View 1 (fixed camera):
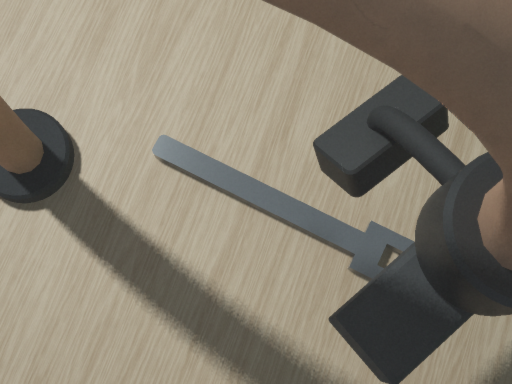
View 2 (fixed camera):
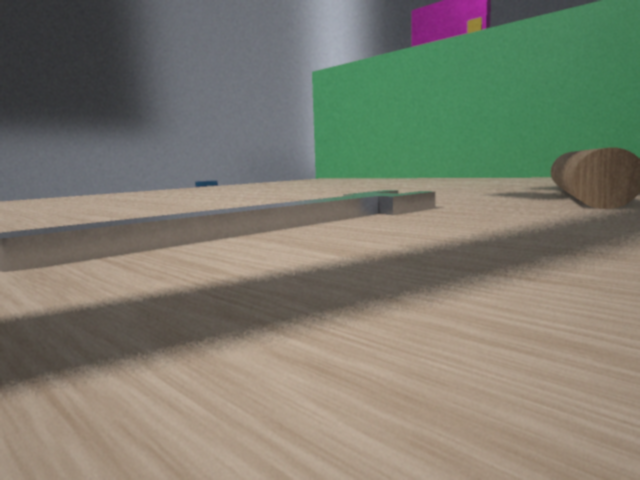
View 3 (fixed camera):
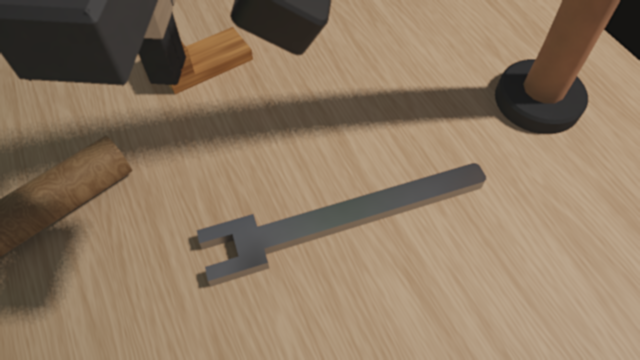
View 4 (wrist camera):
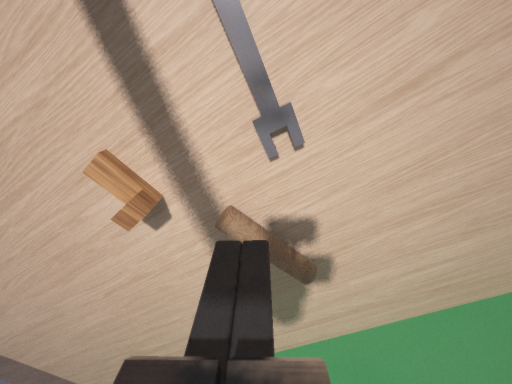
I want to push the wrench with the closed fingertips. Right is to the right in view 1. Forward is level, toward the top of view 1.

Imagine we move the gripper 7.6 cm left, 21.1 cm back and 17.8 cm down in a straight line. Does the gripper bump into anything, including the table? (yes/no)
yes
